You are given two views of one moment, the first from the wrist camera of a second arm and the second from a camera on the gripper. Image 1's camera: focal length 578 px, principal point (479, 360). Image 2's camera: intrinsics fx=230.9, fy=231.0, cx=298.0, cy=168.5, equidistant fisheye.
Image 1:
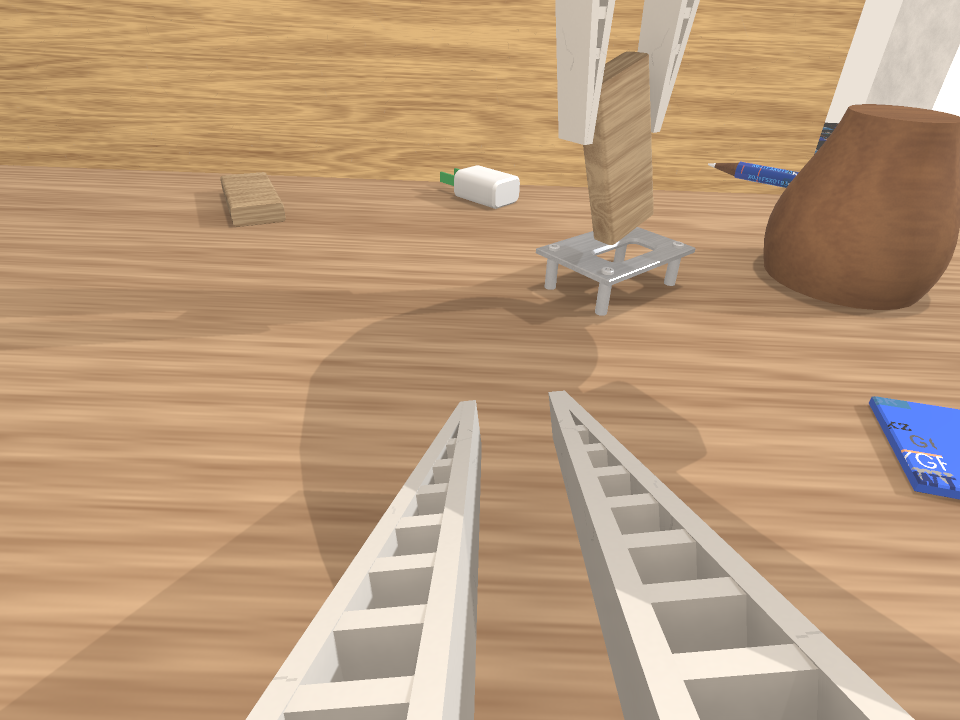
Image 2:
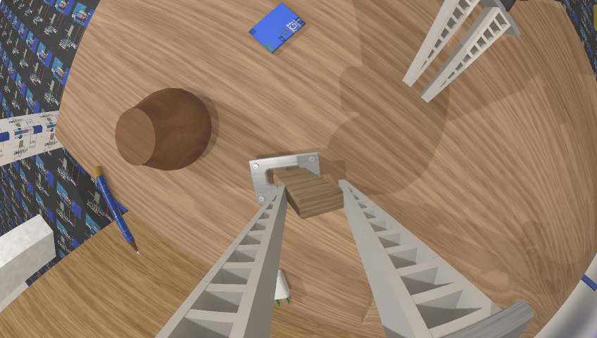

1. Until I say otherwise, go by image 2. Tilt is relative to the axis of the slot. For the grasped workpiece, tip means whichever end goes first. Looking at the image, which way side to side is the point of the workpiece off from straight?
Left

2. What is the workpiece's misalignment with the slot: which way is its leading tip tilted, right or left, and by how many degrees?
Left, 18 degrees

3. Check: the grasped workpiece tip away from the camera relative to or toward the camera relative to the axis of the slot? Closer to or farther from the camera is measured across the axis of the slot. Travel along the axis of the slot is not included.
toward

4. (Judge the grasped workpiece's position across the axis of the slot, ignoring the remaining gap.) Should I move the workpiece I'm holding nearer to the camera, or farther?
I should move it farther.

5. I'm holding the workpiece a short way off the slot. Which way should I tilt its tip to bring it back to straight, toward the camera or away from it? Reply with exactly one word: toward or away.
toward

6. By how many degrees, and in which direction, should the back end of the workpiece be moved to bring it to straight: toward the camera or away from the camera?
6°, away from the camera

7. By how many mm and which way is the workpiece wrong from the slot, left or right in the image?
5.5 mm right

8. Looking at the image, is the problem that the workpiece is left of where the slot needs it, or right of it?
It's right of it.
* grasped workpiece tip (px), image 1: (623, 225)
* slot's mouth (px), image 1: (625, 249)
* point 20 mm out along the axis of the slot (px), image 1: (633, 204)
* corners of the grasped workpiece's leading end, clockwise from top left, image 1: (591, 238), (635, 206), (655, 212), (612, 246)
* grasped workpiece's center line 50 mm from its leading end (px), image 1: (615, 105)
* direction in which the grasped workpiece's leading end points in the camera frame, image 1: [0.23, 0.69, 0.69]
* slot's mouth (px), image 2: (283, 175)
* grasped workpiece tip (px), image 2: (290, 176)
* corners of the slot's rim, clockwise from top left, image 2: (265, 170), (300, 166), (302, 180), (268, 184)
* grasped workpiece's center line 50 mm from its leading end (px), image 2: (313, 197)
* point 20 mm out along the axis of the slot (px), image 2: (281, 183)
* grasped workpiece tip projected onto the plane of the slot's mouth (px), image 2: (291, 172)
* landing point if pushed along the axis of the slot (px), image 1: (618, 254)

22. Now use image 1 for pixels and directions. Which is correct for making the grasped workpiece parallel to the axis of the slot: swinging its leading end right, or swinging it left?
left
